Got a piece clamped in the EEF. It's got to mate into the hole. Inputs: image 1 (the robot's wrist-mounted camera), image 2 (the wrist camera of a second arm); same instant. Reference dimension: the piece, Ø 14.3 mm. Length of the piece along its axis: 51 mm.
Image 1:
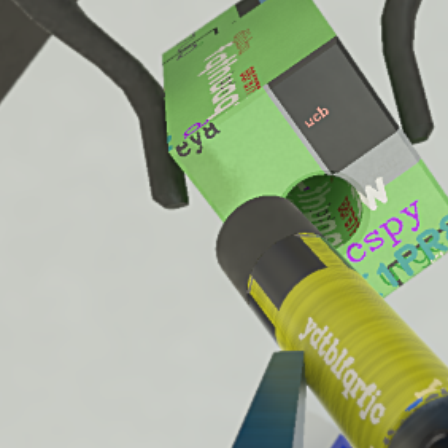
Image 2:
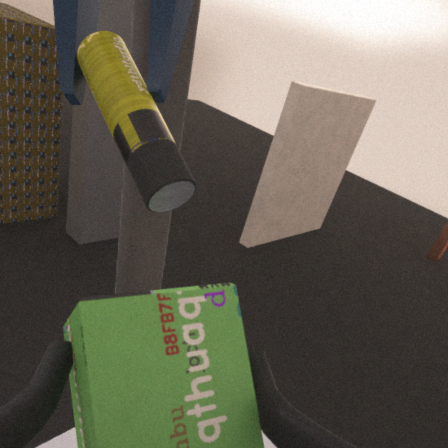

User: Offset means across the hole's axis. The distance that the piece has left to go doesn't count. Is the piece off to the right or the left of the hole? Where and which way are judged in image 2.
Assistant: It's off to the right.

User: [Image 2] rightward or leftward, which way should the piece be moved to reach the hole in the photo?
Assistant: leftward

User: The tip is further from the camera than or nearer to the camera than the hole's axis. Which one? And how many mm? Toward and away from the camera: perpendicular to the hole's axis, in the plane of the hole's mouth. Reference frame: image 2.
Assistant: Nearer, 13 mm

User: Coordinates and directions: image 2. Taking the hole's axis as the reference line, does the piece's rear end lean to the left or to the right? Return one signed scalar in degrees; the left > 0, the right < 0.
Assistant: 15

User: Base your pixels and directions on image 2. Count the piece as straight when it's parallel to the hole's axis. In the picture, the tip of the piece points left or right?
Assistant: right

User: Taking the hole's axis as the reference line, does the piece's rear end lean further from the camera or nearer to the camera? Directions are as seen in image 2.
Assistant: Further
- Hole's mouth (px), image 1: (322, 216)
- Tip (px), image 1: (259, 237)
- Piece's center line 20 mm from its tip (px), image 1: (316, 306)
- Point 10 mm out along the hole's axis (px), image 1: (332, 241)
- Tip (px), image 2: (172, 197)
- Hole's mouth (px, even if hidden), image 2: (145, 305)
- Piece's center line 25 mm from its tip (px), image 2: (135, 121)
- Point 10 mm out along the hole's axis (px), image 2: (140, 270)
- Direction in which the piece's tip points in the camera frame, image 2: [0.43, 0.87, -0.22]
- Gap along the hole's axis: 25 mm
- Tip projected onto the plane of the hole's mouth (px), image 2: (187, 293)
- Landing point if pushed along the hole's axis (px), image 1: (243, 173)
